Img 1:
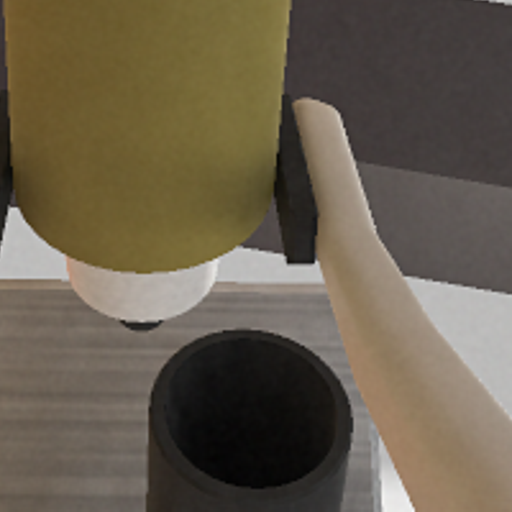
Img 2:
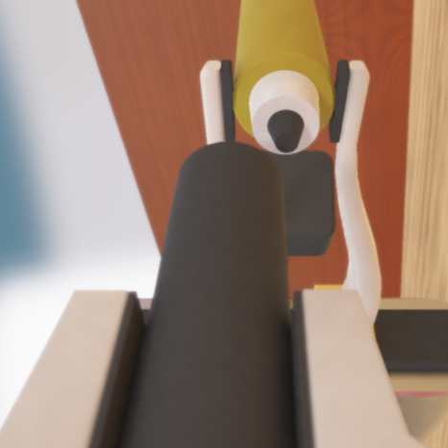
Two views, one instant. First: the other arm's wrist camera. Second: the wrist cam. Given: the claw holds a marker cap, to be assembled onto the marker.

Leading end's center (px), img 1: (250, 408)
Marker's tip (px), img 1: (141, 312)
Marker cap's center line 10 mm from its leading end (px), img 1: (243, 487)
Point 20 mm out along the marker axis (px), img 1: (138, 474)
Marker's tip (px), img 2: (286, 143)
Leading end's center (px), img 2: (230, 185)
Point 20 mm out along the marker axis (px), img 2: (292, 224)
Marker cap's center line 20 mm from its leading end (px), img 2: (223, 281)
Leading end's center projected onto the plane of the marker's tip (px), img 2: (232, 157)
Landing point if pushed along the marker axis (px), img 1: (256, 341)
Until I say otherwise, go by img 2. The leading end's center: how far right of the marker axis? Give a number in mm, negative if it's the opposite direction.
-9.0
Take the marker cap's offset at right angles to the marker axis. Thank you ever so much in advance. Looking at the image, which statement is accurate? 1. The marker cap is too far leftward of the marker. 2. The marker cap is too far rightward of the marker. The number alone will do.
1
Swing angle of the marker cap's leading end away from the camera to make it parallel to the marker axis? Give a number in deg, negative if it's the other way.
0
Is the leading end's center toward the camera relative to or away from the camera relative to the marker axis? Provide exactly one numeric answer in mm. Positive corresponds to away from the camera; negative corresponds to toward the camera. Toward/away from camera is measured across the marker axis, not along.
2.8
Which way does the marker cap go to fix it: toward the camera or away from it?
Toward the camera, 2.8 mm.
